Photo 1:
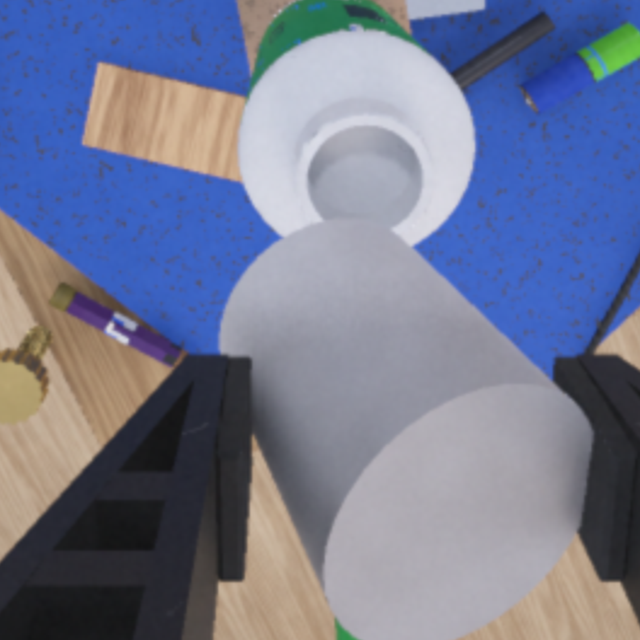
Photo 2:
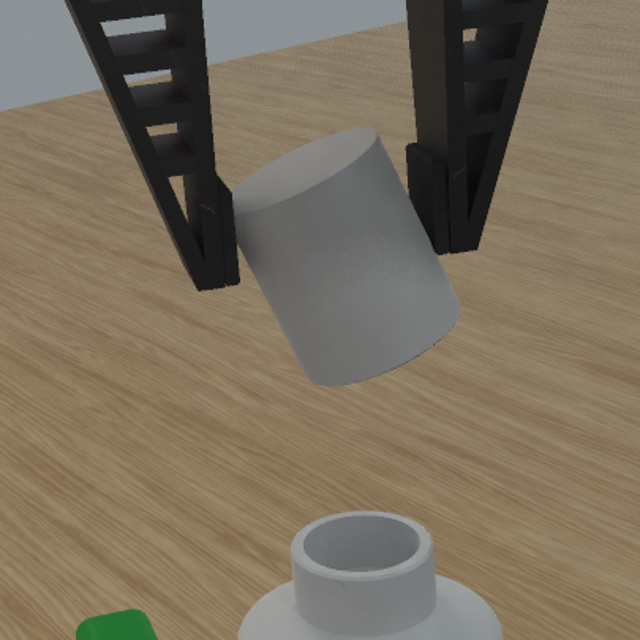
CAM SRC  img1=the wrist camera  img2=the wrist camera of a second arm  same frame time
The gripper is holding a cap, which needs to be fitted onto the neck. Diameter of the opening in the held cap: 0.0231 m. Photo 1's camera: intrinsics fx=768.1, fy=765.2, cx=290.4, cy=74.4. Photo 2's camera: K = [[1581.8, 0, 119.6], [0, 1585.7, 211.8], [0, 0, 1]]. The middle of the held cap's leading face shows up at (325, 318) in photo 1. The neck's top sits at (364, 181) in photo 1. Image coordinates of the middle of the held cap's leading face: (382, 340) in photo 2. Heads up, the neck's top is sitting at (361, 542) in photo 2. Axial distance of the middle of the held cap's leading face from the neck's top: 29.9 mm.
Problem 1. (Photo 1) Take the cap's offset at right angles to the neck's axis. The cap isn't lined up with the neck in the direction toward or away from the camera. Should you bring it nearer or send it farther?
Nearer
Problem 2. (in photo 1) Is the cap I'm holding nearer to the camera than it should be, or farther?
It's farther than it should be.
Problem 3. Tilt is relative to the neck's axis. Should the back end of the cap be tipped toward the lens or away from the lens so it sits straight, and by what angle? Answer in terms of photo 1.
Toward the lens, 9°
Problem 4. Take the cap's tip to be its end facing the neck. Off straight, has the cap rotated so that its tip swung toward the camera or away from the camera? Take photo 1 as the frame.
Toward the camera
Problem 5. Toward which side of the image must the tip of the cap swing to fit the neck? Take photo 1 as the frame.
Right
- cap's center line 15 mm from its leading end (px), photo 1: (385, 401)
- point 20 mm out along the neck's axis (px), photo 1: (379, 233)
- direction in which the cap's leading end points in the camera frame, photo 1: [-0.35, -0.27, 0.90]
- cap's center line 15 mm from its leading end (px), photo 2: (340, 256)
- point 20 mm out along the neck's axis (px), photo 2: (352, 423)
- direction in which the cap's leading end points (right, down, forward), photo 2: [0.46, 0.86, 0.21]
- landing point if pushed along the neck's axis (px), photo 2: (394, 516)
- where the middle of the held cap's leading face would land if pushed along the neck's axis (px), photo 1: (317, 219)
